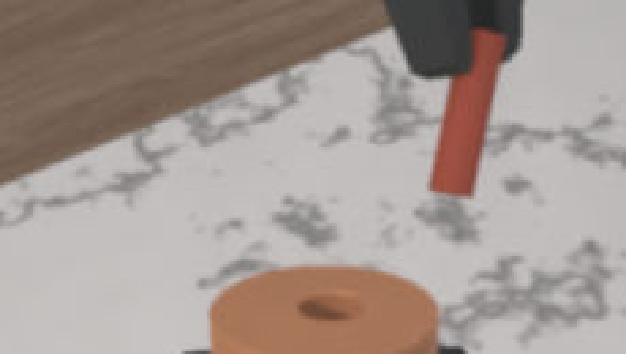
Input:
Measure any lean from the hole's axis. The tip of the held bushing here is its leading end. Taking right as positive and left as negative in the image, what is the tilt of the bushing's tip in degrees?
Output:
-10°

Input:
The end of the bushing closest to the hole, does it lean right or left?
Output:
It leans left.

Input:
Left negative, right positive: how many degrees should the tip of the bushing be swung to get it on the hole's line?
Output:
10°

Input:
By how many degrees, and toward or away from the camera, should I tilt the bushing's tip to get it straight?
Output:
22 degrees, away from the camera.

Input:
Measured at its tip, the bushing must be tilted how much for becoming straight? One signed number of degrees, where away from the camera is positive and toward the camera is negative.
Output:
+22°

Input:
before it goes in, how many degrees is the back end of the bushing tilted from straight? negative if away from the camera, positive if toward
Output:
-22°

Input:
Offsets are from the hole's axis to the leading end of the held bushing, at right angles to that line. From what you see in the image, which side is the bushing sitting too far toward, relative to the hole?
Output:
The right

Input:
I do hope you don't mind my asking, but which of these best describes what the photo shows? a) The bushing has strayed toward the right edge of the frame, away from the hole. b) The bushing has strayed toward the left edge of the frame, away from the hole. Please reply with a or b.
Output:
a

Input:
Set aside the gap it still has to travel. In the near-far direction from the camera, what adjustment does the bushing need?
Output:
Move it nearer the camera.

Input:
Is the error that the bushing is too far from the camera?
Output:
Yes

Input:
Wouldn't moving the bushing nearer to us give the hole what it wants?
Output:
Yes
